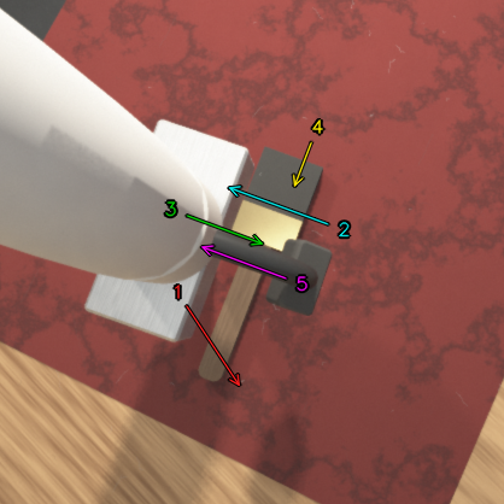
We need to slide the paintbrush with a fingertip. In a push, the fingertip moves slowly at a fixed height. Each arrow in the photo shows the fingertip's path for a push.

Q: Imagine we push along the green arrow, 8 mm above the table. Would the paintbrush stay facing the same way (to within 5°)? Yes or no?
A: Yes
